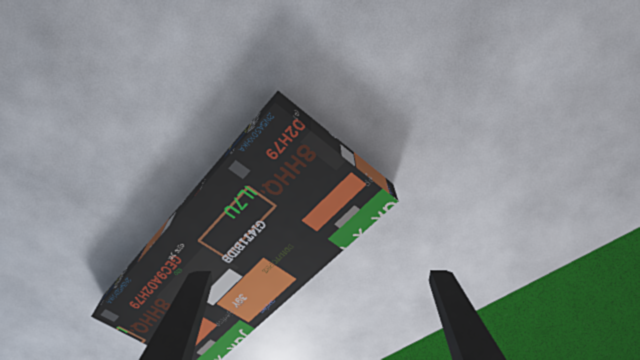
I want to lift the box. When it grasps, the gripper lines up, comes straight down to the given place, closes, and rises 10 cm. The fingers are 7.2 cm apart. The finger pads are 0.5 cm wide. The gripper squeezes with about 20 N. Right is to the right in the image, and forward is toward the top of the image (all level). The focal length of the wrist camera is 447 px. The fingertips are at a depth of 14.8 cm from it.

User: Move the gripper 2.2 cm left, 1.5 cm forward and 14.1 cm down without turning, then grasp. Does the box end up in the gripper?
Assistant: No

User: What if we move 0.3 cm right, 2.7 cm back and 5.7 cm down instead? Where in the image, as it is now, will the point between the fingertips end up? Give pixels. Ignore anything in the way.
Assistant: (325, 237)

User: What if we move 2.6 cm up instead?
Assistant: (321, 337)

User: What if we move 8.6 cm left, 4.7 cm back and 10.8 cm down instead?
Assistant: (173, 214)

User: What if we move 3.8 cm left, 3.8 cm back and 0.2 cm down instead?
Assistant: (219, 350)
